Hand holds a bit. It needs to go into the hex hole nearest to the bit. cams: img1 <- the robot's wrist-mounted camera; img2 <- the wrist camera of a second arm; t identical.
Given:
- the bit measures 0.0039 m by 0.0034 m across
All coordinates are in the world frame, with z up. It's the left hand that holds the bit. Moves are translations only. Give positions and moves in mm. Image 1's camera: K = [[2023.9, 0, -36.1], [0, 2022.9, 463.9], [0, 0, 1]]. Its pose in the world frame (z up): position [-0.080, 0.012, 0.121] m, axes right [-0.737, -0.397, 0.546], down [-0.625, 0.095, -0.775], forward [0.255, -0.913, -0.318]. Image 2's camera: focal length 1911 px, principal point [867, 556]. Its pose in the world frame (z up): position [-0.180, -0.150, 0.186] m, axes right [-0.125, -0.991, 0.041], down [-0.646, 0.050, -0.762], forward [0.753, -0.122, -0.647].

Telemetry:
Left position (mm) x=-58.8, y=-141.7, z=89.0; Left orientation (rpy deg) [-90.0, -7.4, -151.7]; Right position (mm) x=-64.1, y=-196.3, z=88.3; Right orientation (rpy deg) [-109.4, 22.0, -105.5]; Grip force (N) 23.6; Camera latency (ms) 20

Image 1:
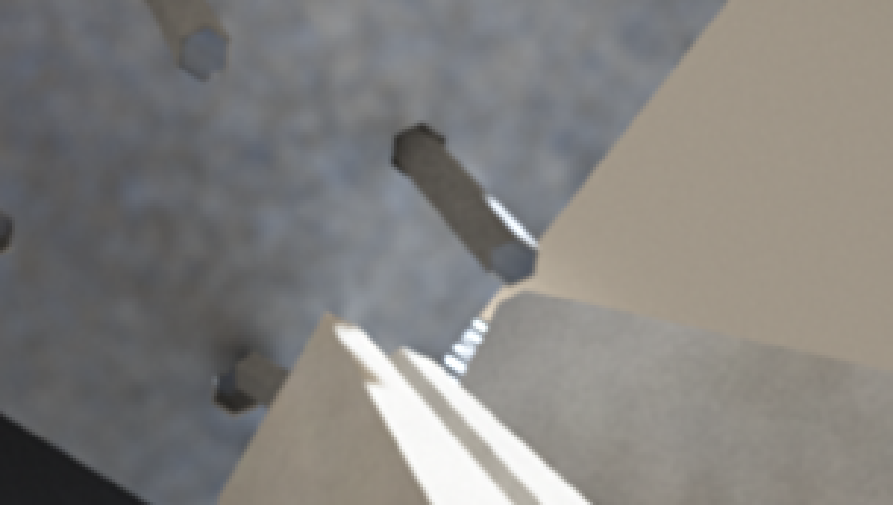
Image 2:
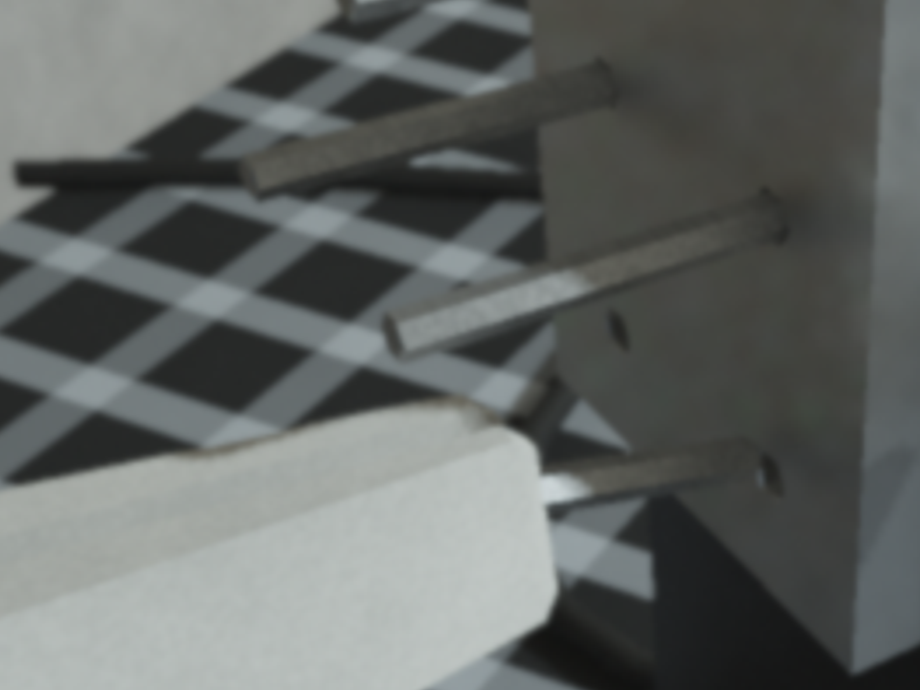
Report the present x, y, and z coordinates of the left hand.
x=-58.8, y=-141.7, z=89.0

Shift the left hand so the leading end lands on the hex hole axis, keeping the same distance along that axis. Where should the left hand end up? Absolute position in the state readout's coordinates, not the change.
x=-59.1, y=-141.9, z=86.5
